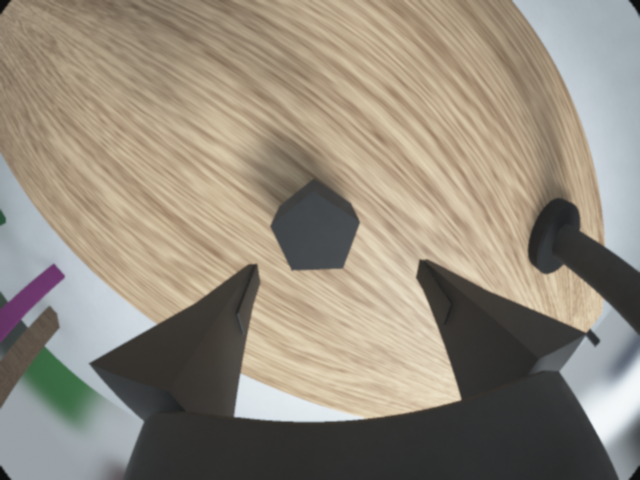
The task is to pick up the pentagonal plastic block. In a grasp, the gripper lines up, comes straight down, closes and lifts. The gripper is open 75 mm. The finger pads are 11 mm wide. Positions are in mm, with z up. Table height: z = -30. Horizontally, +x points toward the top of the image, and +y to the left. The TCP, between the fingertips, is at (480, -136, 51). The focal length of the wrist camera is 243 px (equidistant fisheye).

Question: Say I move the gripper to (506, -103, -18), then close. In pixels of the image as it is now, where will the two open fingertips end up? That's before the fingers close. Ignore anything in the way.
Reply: (231, 186) and (338, 182)

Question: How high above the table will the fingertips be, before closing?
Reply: 12 mm

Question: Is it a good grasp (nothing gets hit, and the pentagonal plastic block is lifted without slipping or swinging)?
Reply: No

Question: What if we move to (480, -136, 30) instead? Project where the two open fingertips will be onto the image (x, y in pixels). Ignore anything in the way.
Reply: (267, 251) and (403, 248)

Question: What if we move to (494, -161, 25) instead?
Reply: (313, 223) and (443, 222)

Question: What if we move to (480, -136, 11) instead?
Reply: (272, 237) and (394, 234)

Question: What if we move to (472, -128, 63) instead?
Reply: (239, 302) and (407, 297)
